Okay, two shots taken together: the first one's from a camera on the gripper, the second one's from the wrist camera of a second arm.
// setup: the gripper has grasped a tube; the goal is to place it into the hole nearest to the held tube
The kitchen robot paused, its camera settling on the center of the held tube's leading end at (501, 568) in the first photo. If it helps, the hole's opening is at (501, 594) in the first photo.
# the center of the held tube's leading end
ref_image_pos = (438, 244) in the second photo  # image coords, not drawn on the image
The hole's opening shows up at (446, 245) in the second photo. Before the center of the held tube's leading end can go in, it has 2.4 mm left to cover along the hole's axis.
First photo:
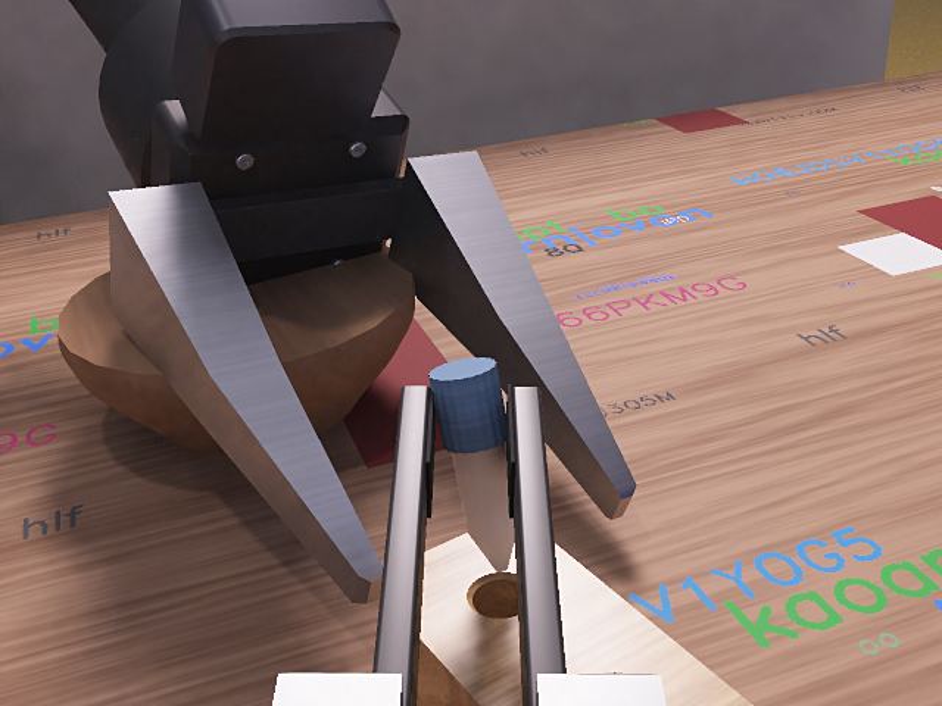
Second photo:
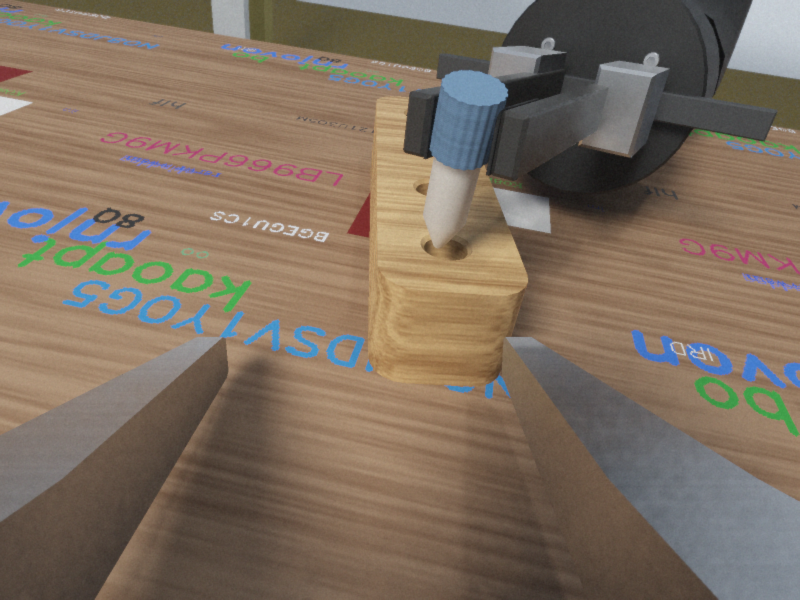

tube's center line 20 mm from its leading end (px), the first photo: (483, 474)
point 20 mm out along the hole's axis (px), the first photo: (495, 508)
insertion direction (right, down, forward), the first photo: [0.06, 0.89, 0.46]
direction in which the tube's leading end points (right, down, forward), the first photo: [0.18, 0.95, 0.27]
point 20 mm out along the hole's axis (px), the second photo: (460, 171)
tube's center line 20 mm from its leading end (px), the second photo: (453, 178)
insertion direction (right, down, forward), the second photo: [-0.11, 0.80, 0.59]
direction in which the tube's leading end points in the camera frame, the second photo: [-0.11, 0.64, 0.76]
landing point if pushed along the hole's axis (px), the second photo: (436, 253)
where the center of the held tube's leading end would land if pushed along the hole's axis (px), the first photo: (502, 578)
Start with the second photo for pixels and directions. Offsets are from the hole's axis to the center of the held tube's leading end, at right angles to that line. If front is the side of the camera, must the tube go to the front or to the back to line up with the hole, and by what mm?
To the back, 4.2 mm.
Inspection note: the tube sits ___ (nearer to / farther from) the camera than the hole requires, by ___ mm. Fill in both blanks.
Nearer to, 4.2 mm
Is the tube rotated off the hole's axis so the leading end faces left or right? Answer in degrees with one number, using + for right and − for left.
-2
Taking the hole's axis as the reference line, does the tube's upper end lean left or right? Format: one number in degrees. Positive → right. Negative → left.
2
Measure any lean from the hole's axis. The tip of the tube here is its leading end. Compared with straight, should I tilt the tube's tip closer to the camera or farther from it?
Closer to the camera.
